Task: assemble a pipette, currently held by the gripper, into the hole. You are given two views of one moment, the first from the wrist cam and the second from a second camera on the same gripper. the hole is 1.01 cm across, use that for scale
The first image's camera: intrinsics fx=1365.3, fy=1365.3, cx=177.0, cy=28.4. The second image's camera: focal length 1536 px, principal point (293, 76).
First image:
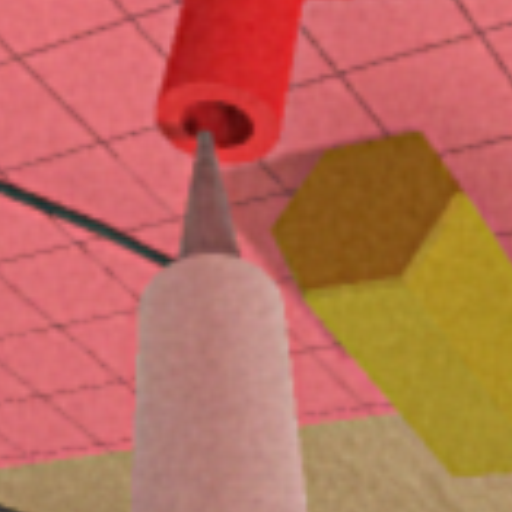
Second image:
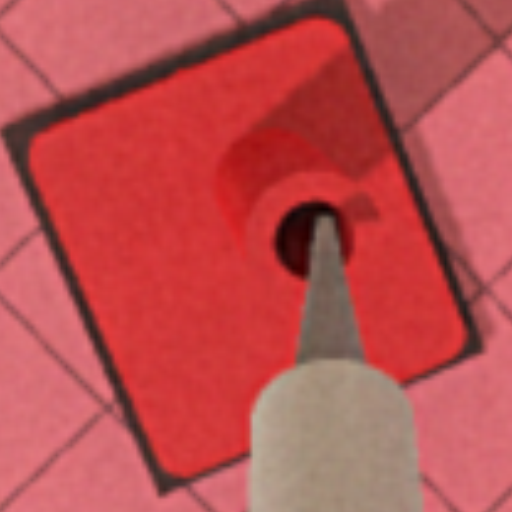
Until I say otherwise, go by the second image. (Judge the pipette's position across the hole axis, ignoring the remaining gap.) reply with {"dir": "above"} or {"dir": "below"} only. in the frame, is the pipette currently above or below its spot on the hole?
{"dir": "above"}

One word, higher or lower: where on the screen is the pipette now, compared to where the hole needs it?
higher

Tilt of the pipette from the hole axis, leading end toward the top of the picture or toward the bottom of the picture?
up

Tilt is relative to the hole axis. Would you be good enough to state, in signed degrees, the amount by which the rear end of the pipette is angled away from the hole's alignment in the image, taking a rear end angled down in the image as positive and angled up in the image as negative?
+22°

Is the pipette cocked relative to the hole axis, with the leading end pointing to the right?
yes

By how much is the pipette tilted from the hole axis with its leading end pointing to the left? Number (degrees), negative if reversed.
-7
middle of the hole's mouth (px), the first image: (216, 124)
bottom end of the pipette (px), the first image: (204, 135)
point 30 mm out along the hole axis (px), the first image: (175, 316)
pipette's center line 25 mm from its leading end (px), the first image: (208, 244)
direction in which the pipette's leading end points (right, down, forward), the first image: [0.00, -0.45, 0.89]
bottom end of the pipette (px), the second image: (325, 221)
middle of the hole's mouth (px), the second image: (314, 240)
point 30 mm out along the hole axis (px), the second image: (357, 296)
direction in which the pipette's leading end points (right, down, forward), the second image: [0.00, -0.45, 0.89]
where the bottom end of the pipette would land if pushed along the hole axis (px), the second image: (324, 221)
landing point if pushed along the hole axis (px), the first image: (205, 132)
